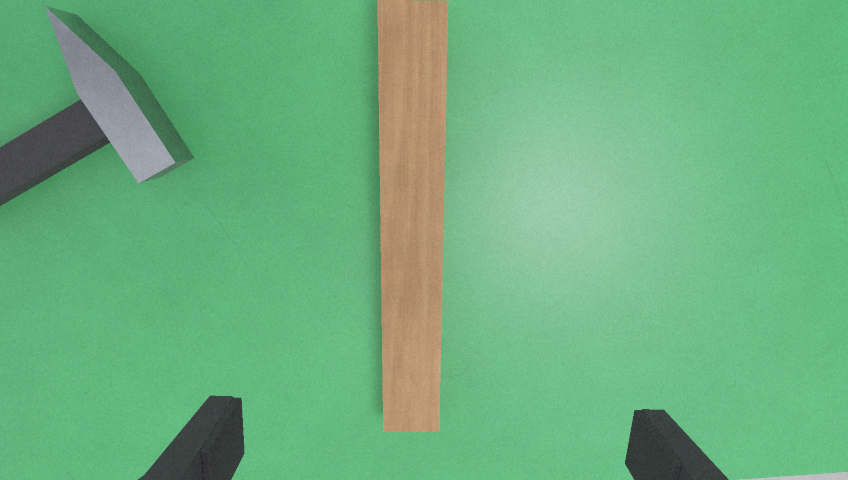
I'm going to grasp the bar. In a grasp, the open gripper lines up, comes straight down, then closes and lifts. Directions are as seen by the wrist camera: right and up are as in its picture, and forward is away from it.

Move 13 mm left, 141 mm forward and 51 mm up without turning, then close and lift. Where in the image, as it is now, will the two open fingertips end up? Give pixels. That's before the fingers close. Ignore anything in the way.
(312, 238) and (502, 246)

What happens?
The fingers miss it, and close on air.

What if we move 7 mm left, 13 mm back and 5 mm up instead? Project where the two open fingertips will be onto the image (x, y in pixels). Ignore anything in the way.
(197, 424) and (623, 436)

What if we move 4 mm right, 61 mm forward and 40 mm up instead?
(309, 267) and (576, 277)

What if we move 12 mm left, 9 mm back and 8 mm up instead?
(184, 407) and (595, 420)

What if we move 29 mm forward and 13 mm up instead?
(275, 353) and (593, 364)

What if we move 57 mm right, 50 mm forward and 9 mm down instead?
(443, 399) and (722, 408)

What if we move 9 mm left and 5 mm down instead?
(209, 442) and (595, 453)

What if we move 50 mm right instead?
(427, 425) and (808, 436)
